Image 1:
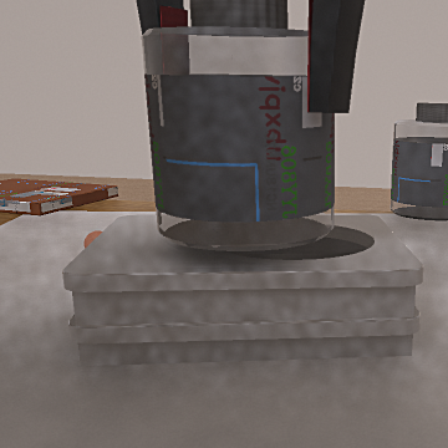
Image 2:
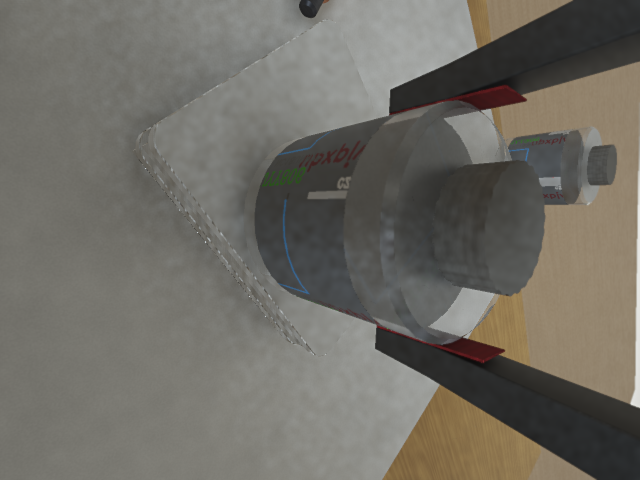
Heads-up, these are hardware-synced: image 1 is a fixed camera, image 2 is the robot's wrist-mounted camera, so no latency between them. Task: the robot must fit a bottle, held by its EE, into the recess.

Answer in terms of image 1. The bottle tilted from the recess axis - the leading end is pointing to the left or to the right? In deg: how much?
right, 1 deg
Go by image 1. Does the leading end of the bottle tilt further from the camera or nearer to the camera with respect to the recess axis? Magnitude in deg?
further, 1 deg
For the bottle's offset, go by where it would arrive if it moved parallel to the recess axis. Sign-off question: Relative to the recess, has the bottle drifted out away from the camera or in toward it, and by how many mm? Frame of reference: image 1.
In toward the camera, 15 mm
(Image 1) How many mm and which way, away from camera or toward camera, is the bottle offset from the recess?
15 mm toward the camera.
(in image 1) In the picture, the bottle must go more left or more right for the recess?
More right
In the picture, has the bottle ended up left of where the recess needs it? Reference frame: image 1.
Yes
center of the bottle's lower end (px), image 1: (247, 230)
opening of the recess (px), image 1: (292, 239)
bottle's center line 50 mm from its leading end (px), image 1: (242, 82)
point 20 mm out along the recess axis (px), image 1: (292, 186)
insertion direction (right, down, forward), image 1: [-0.02, 0.95, 0.31]
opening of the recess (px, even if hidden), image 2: (340, 227)
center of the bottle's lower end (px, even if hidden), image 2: (312, 218)
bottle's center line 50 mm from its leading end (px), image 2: (417, 224)
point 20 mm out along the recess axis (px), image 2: (374, 229)
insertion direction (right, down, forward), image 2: [-0.63, -0.09, 0.77]
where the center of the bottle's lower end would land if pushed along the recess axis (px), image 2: (301, 218)
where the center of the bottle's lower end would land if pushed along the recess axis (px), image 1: (248, 248)
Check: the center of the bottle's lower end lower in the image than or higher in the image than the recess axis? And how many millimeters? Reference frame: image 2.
higher, 3 mm
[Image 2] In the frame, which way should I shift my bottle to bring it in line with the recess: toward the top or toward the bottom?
bottom
